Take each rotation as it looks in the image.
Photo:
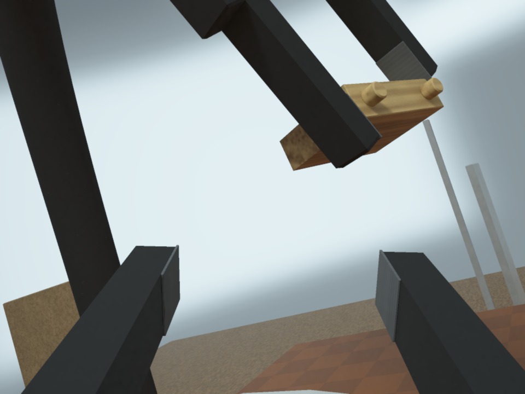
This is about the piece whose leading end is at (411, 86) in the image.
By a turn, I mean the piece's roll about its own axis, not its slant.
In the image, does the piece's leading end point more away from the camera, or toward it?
Toward
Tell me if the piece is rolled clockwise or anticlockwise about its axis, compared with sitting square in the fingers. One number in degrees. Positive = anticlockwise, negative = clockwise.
-23
